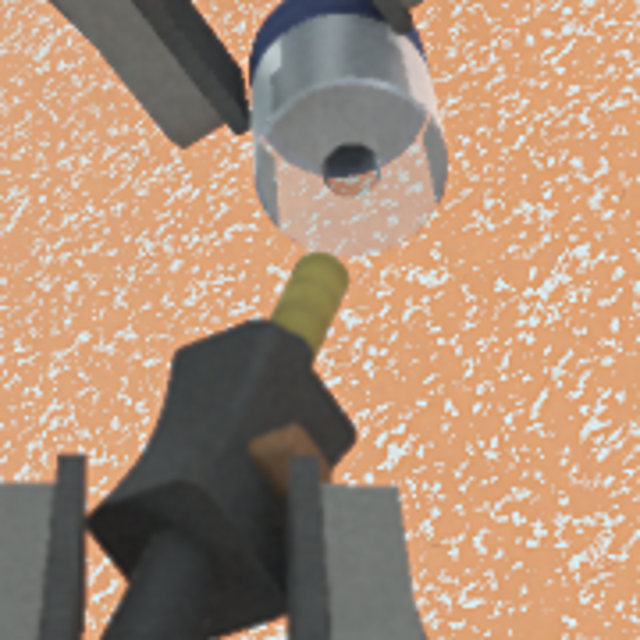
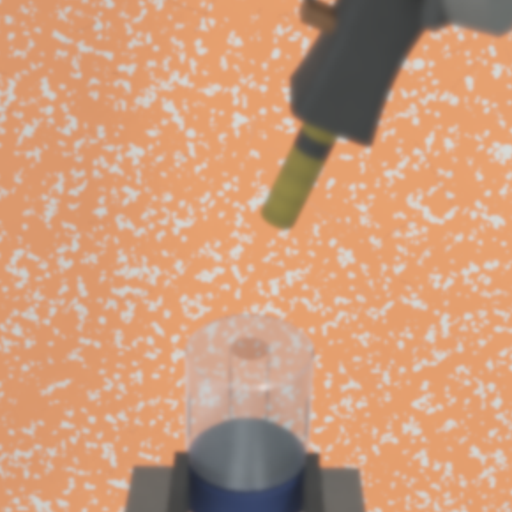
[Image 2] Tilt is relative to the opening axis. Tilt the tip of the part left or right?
Right
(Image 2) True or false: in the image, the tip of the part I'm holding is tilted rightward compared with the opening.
False
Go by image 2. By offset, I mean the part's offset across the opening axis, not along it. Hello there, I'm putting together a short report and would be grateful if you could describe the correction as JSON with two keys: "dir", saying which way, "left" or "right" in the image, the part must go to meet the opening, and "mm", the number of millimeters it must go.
{"dir": "left", "mm": 3}
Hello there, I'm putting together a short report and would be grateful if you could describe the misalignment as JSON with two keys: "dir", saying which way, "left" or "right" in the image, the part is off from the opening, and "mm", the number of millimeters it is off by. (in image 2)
{"dir": "right", "mm": 3}
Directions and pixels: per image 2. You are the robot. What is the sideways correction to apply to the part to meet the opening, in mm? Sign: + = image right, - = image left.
-3 mm
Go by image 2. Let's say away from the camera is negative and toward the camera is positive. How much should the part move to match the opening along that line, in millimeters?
-1 mm
